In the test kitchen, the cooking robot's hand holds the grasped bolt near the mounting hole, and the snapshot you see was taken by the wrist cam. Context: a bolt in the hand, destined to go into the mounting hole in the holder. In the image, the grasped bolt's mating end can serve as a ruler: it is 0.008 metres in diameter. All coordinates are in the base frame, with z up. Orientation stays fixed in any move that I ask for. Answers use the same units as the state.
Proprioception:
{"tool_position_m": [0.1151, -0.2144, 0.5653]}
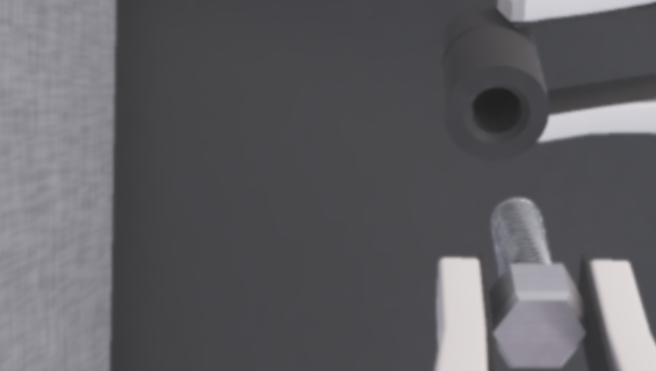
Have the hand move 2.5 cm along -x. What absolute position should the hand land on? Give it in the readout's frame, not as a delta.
[0.0901, -0.2144, 0.5653]
